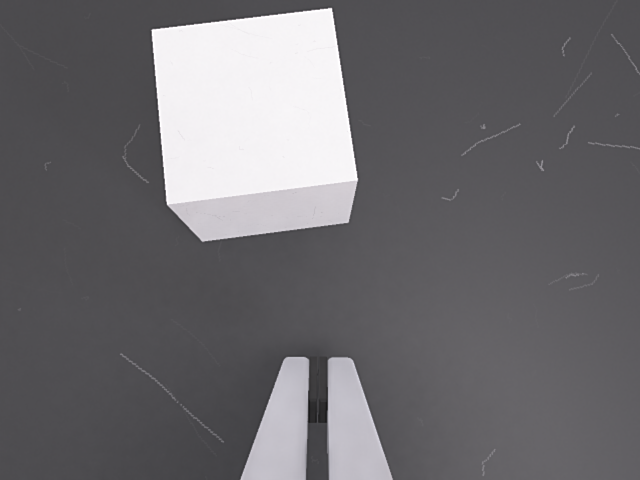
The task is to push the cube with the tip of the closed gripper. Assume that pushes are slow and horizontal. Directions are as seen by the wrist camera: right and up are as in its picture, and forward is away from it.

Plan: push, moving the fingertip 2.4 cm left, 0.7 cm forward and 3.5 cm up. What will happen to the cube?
It slides, and turns clockwise by about 15° (seen from above).

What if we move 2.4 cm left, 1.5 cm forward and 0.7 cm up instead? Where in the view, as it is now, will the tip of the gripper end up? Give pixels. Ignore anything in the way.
[220, 324]

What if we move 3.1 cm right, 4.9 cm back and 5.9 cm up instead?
[546, 9]

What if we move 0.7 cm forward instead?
[318, 360]

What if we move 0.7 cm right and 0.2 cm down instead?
[349, 374]
